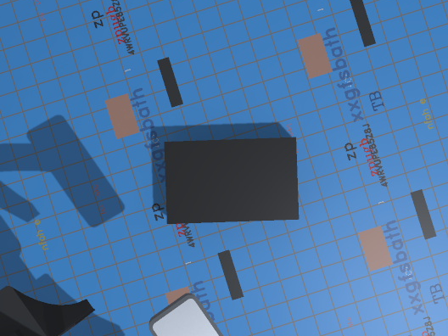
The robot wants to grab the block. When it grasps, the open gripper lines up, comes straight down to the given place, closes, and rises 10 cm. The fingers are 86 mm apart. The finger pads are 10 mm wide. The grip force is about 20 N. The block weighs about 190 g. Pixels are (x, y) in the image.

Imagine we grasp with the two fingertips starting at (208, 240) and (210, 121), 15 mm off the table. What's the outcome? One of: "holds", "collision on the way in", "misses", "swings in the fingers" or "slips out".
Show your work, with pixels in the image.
Way in: clear.
The fingers overlap it by 25 mm from their tips.
Width at the pads: 57 mm
Once gripped, the pads press on it head-on.
Weight: about 190 g
Center of mass: (232, 180), 17 mm horizontally from the middle of where it's gripped
The pads can hold that.
Answer: holds
